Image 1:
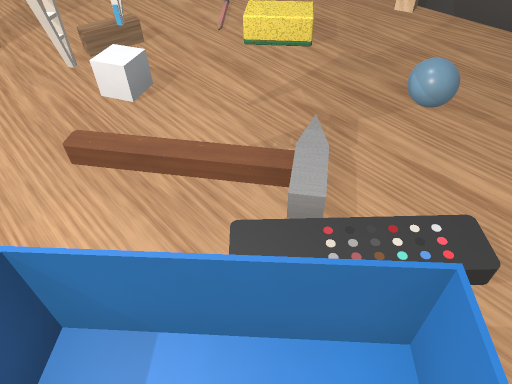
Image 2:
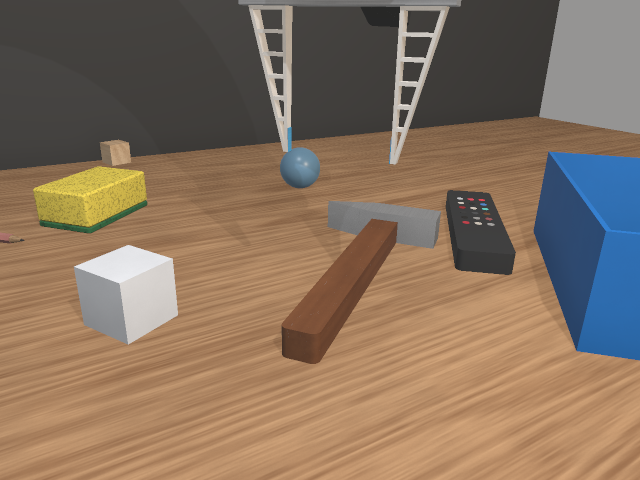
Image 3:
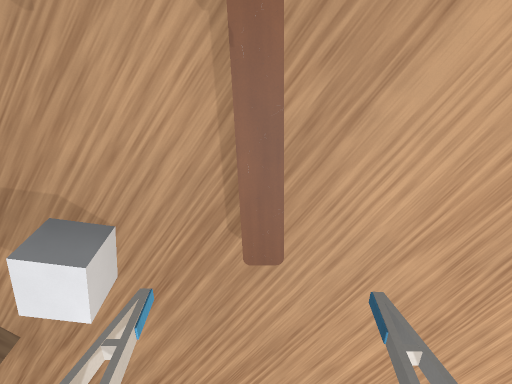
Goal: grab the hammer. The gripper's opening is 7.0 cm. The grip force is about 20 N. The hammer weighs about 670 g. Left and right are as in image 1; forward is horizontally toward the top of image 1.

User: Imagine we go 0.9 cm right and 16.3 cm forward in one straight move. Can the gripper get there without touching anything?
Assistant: Yes.
